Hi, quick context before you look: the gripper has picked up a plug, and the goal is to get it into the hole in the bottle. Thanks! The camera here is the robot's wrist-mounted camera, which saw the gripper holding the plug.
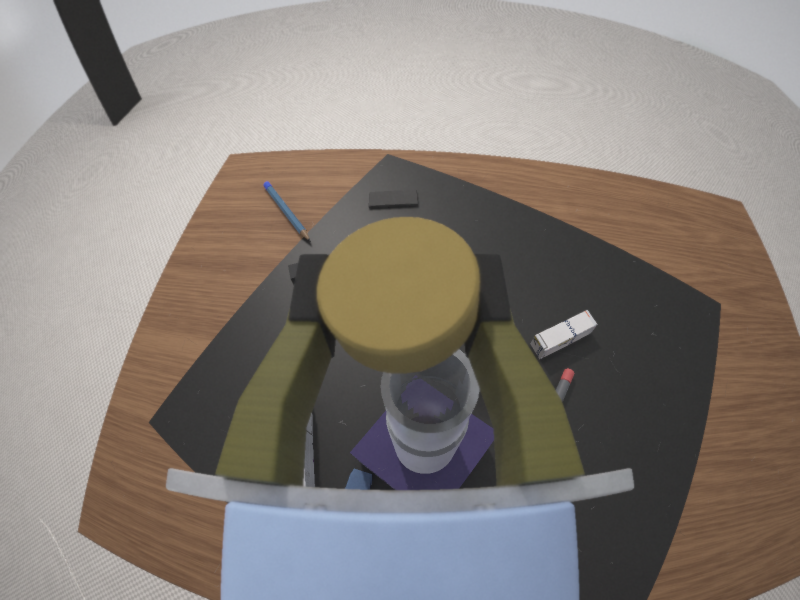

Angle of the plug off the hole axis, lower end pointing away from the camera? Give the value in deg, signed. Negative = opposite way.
1.4
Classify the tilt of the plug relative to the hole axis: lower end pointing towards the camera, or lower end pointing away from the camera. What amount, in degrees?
away, 1.4 deg
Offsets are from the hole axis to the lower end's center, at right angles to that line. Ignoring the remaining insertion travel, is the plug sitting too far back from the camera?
Yes.
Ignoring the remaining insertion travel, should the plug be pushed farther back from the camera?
No.
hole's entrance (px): [430, 384]
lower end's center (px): [413, 340]
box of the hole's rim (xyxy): [389, 348, 470, 424]
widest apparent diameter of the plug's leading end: 67 px
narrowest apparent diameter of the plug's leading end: 60 px
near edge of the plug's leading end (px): [412, 372]
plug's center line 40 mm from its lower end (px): [395, 276]
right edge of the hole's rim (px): [470, 385]
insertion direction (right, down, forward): [0.05, 0.53, 0.85]
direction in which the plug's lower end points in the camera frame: [0.15, 0.51, 0.85]
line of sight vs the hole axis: 19.3 deg
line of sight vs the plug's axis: 25.5 deg
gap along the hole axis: 20.9 mm
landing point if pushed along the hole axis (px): [414, 363]
